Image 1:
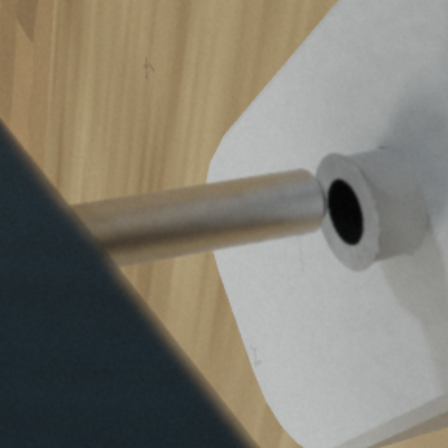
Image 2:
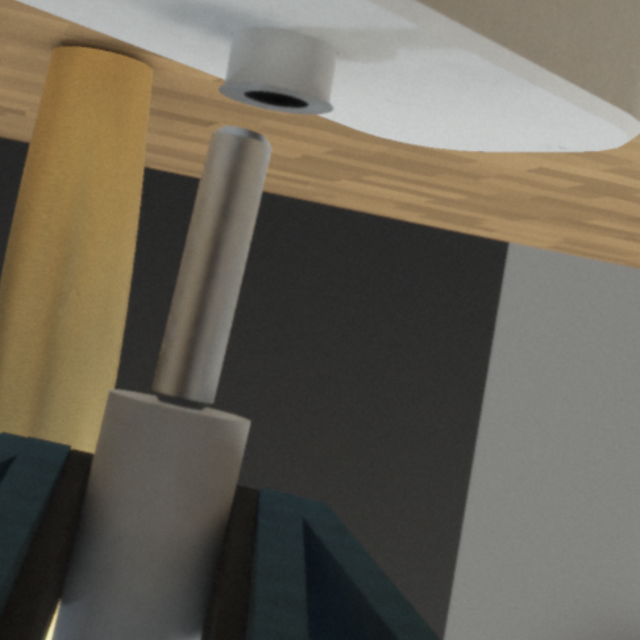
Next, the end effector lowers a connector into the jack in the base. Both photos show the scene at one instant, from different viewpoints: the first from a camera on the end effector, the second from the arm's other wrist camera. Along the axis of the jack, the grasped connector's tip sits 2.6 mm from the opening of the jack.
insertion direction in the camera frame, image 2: [0.16, -0.99, 0.00]
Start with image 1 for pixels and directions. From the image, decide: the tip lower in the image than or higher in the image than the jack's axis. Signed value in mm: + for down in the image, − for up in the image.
-1.2
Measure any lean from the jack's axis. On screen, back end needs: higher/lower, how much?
Lower, 3°
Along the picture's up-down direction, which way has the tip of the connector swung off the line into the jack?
Downward
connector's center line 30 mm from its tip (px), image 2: [138, 588]
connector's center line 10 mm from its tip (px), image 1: [167, 224]
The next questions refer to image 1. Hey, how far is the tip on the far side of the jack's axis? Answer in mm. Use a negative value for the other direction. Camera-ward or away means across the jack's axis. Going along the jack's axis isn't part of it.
-1.3
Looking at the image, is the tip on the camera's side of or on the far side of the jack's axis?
camera's side
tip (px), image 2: [243, 132]
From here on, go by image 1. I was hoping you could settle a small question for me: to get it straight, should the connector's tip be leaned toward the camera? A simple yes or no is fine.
Yes
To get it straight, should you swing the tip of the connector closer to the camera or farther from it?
closer
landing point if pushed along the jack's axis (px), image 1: [350, 191]
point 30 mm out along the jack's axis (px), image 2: [200, 556]
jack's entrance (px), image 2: [276, 98]
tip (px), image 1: [314, 199]
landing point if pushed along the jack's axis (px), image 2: [250, 92]
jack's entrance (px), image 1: [345, 212]
